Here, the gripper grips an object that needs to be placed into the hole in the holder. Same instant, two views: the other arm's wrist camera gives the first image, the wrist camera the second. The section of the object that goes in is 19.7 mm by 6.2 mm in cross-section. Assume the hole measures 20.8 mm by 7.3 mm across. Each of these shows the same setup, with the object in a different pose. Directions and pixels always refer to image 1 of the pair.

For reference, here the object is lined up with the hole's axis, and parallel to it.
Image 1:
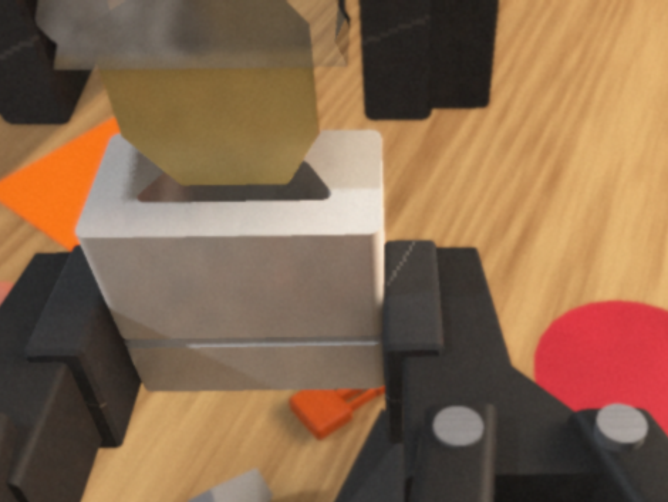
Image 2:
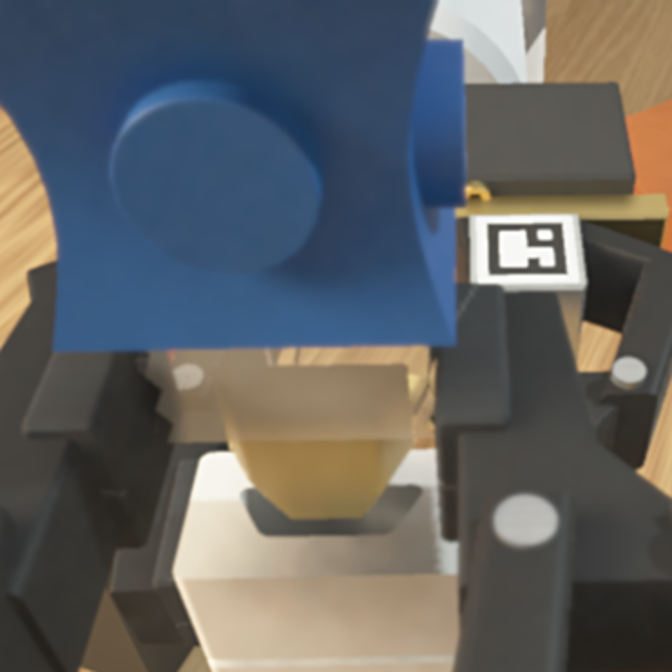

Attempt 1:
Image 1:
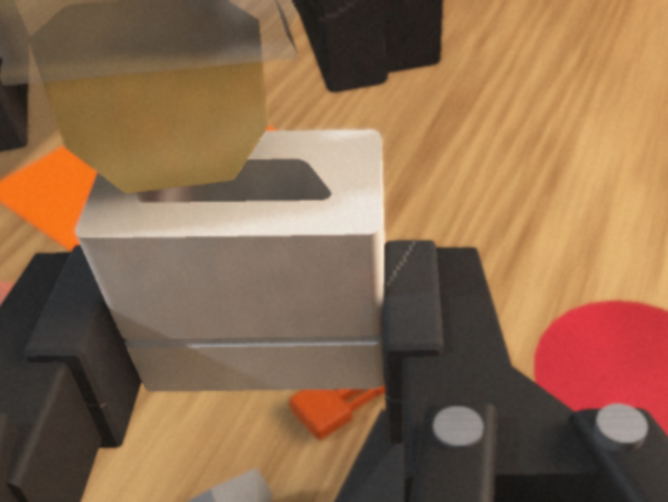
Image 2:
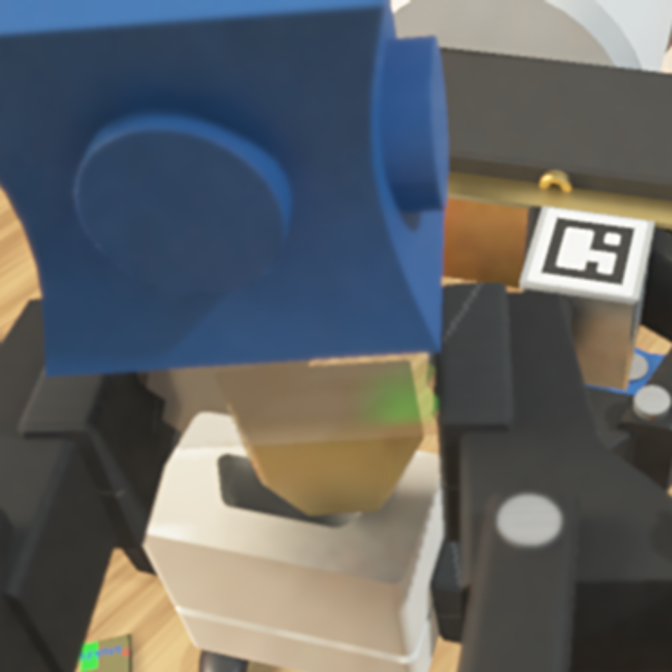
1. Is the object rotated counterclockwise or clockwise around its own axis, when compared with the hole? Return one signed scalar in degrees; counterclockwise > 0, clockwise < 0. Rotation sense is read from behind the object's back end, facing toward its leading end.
15

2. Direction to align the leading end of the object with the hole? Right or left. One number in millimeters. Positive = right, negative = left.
6

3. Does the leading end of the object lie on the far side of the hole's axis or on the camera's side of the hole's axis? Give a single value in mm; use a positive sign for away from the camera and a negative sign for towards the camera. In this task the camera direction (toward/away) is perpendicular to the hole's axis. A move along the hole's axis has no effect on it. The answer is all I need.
2

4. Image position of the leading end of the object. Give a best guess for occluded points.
(179, 176)

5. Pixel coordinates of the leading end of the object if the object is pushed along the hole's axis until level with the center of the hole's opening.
(180, 179)

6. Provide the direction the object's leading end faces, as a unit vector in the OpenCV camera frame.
[-0.06, 0.65, 0.76]

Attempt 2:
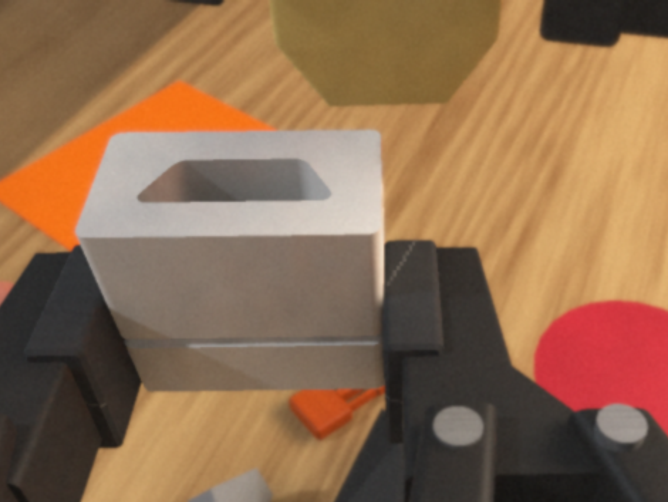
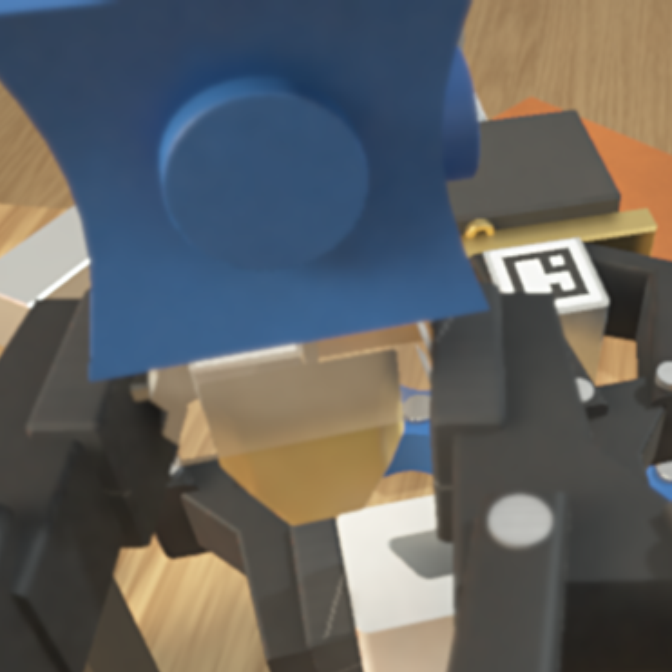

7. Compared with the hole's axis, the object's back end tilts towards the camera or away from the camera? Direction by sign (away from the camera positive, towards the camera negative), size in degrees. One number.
0

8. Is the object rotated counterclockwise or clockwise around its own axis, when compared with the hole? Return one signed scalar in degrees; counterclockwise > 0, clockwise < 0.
2

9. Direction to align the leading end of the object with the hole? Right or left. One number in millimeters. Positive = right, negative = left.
-16

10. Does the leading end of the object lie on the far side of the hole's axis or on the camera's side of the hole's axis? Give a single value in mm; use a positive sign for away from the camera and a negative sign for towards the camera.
-3

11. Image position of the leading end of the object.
(387, 94)

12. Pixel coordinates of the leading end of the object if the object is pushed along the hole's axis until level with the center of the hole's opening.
(389, 184)

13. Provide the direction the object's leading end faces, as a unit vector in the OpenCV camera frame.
[0.00, 0.65, 0.76]

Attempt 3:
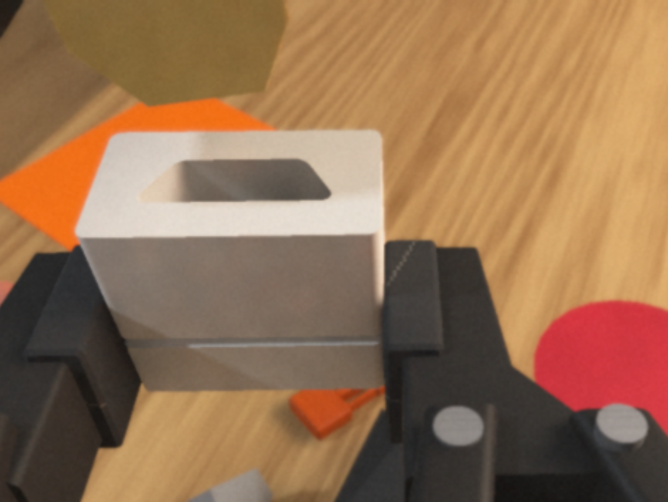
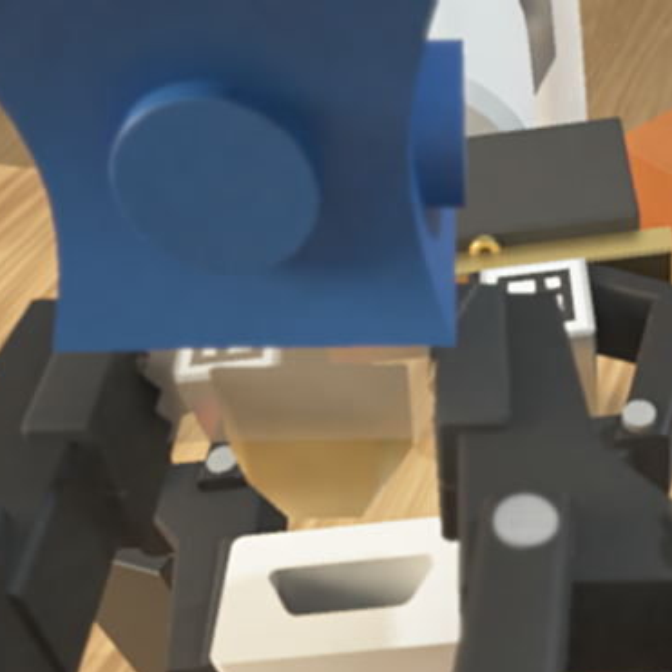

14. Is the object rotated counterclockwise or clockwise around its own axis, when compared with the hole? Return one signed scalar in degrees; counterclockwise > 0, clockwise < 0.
0

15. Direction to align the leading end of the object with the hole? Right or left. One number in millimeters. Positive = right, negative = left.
1

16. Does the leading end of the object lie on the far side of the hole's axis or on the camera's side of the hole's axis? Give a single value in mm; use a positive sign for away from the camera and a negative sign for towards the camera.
-2

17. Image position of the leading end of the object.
(208, 88)

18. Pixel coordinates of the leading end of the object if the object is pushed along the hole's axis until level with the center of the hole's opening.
(231, 192)

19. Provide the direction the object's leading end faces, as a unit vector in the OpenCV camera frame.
[0.13, 0.63, 0.76]

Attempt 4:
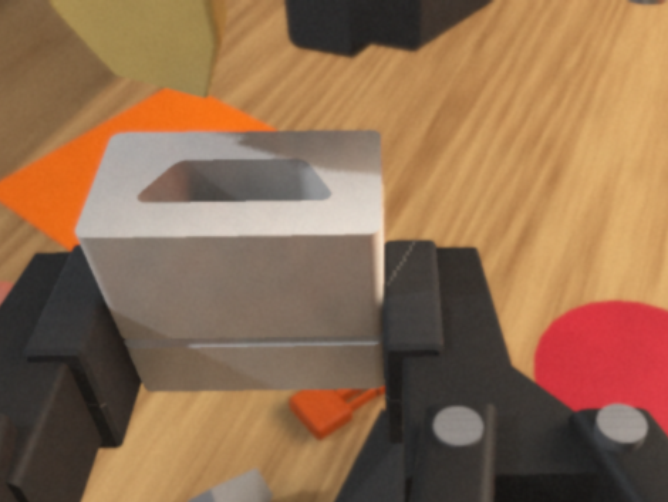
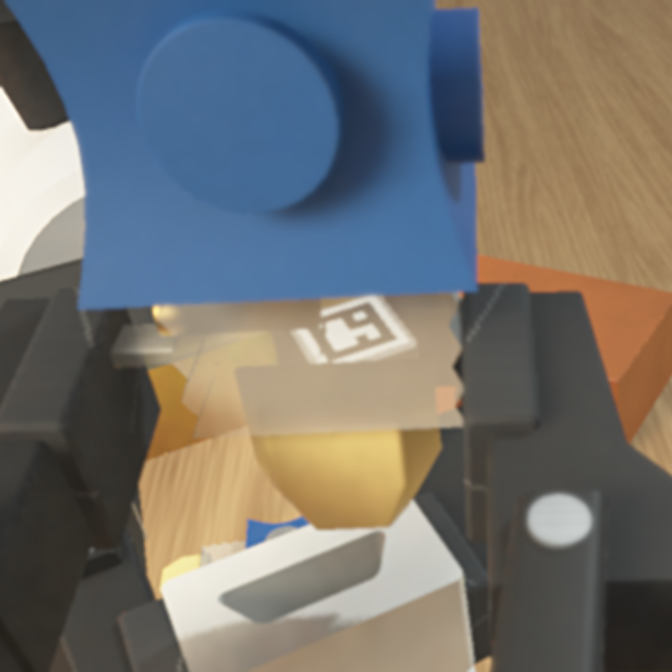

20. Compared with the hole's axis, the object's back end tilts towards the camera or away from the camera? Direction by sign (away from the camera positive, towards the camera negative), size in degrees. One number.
1

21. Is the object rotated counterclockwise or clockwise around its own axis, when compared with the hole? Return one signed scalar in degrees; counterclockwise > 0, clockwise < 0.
-27

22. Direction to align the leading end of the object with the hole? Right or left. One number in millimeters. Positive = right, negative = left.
4

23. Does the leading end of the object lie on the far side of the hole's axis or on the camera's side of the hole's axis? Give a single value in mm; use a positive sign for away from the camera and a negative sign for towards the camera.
5

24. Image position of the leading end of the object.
(169, 77)

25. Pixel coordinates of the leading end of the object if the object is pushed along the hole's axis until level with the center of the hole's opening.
(191, 158)

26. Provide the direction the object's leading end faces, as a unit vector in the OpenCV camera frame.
[0.03, 0.65, 0.76]

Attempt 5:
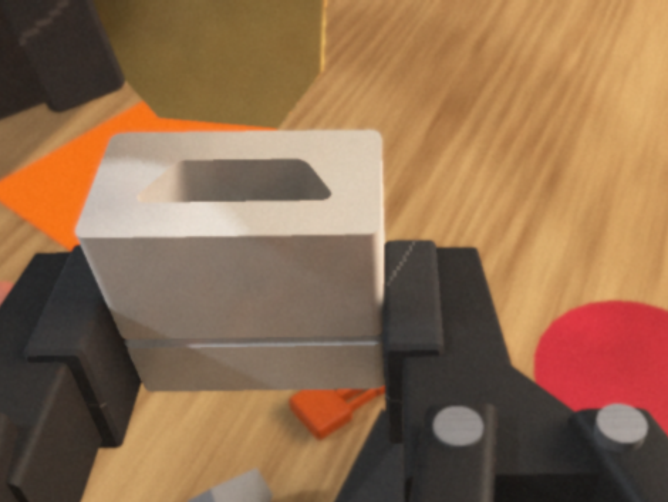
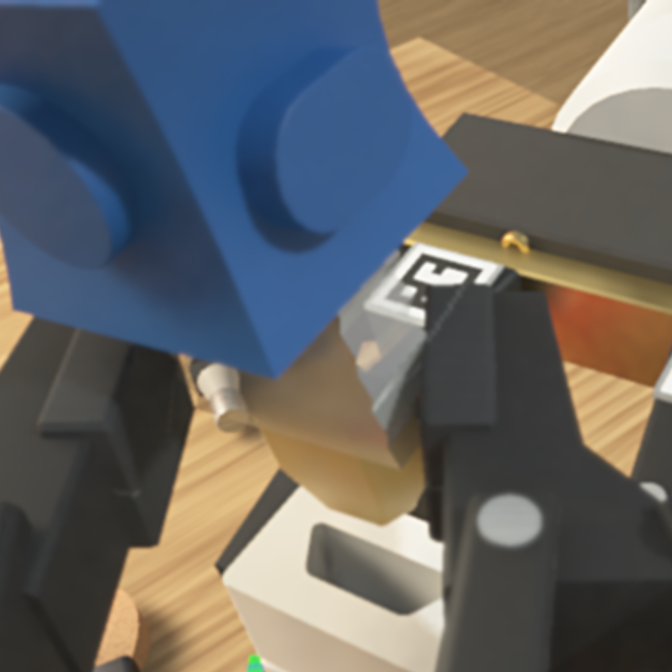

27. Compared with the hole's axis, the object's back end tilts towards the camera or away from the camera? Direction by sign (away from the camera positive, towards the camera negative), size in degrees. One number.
1

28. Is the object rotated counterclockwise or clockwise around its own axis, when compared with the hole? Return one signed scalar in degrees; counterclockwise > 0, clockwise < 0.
0

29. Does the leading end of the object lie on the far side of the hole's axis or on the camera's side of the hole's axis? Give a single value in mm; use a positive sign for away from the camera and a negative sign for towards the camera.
-2

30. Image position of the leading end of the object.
(221, 113)

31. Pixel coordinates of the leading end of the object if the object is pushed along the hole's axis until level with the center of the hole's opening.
(237, 191)

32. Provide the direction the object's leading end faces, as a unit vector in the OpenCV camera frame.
[-0.11, 0.68, 0.73]
